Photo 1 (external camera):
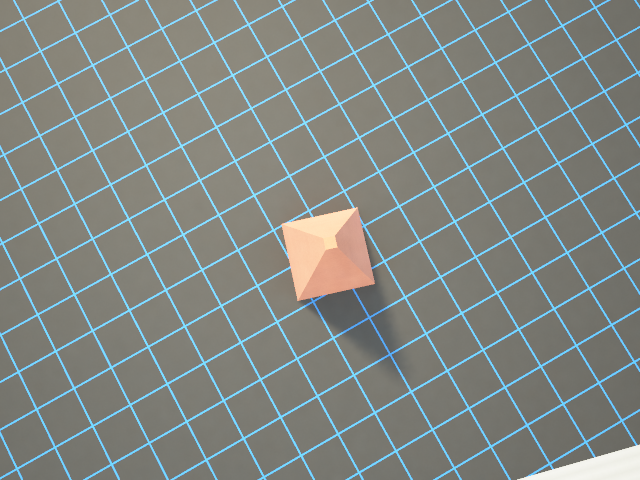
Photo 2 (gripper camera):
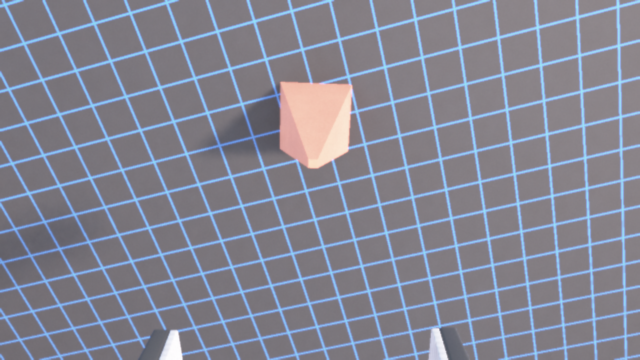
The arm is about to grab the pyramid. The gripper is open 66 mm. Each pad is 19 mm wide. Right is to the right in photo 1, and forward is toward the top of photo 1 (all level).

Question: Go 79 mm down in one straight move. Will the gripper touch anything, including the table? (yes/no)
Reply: no
